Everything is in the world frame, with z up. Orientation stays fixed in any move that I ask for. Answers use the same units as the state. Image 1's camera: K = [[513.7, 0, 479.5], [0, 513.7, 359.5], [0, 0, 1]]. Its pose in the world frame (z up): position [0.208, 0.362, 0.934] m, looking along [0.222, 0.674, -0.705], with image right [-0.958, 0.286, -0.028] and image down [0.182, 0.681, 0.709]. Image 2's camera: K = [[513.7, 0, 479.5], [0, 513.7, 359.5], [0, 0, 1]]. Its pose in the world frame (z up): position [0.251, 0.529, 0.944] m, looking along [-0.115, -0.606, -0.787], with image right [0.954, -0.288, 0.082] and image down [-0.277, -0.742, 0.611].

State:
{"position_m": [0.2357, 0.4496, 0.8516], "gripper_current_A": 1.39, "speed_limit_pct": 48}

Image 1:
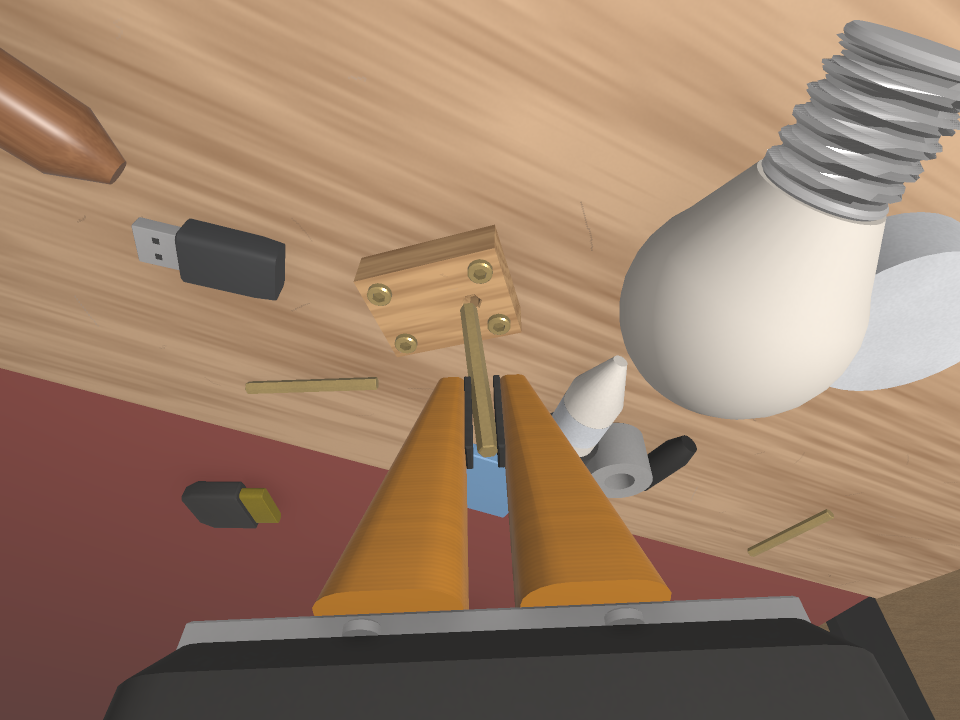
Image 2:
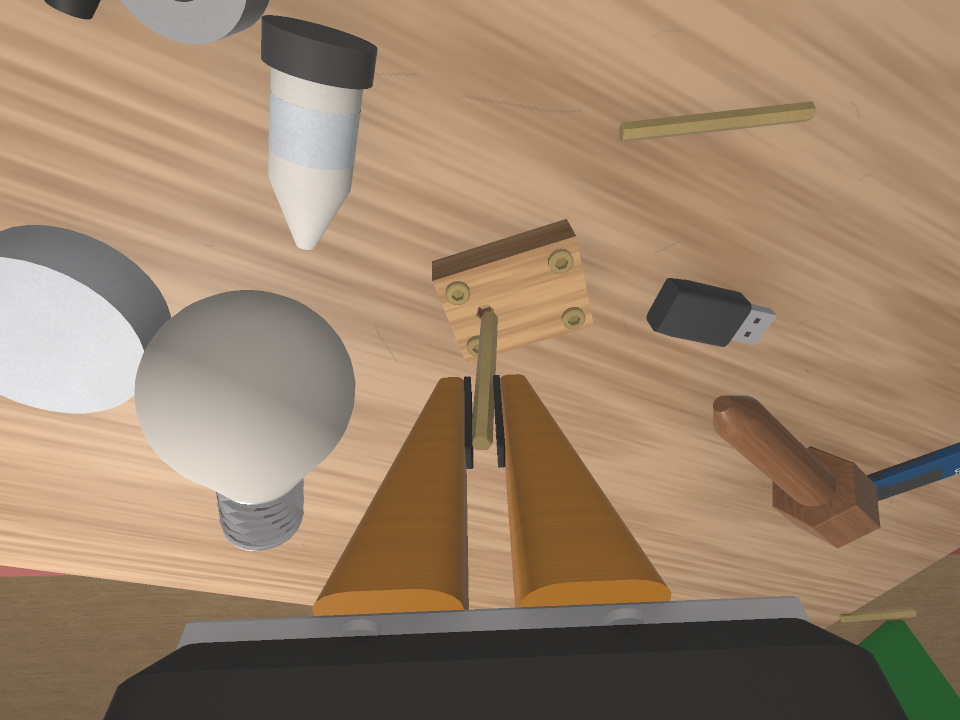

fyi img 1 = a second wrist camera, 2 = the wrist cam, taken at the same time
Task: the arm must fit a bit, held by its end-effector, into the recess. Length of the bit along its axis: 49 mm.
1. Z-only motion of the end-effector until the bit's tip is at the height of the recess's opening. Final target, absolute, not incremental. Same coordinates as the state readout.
[0.2357, 0.4496, 0.8491]
